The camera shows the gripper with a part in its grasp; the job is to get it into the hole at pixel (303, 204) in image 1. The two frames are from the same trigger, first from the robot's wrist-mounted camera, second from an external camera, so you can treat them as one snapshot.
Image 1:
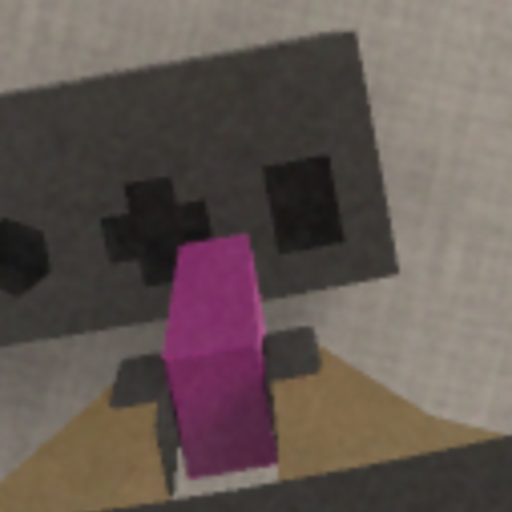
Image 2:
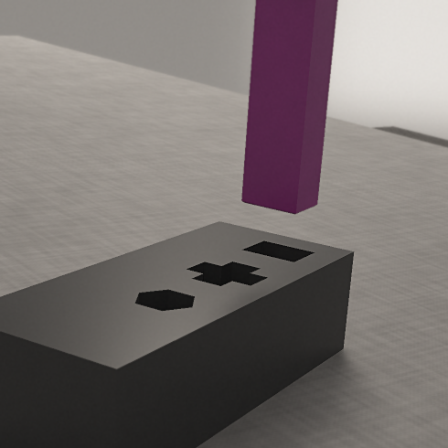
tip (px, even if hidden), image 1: (222,284)
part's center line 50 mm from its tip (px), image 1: (222,372)
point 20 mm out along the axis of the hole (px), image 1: (313,222)
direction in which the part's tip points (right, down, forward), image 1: [0.00, 0.00, 1.00]
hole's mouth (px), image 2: (278,251)
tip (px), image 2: (279,204)
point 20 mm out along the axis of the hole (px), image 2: (284,173)
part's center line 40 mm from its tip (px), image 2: (295,24)
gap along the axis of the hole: 16 mm
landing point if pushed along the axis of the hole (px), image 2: (274,271)
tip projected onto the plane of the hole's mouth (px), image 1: (221,265)
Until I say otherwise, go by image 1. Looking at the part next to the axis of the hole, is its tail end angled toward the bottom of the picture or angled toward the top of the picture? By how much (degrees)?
down, 1.1°
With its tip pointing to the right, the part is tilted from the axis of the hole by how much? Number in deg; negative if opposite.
0.8
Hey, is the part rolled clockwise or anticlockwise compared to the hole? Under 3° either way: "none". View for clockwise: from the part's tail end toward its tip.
none
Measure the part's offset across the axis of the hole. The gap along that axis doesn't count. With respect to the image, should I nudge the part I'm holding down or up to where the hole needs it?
up
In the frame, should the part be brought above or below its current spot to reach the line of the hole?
Above
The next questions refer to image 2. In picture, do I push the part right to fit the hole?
Yes
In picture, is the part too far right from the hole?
No
